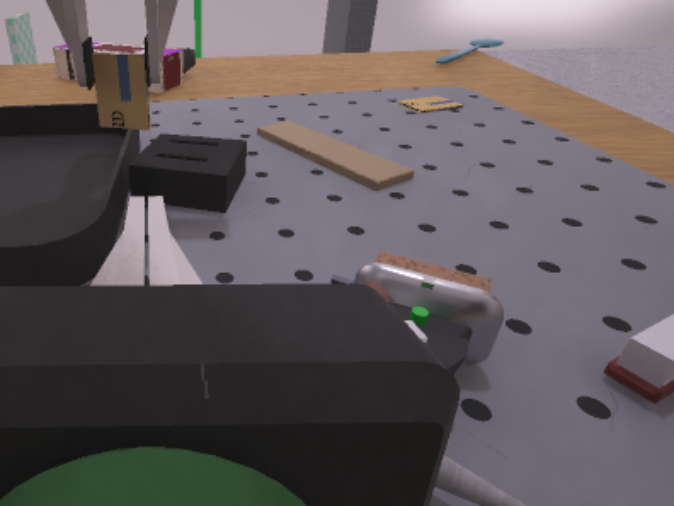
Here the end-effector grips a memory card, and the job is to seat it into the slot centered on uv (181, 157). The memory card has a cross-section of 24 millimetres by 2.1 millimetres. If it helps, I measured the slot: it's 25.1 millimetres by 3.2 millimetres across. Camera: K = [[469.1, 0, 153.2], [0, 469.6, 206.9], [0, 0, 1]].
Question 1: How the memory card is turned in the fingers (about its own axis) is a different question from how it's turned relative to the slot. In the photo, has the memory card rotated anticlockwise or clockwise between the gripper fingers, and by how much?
It has rotated 18.7° clockwise between the fingers.

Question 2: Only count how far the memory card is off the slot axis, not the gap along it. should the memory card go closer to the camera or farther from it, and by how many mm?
farther from the camera, 8.1 mm

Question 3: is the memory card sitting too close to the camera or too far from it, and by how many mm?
too close to the camera, 8.1 mm

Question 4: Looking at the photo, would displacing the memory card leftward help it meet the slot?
No
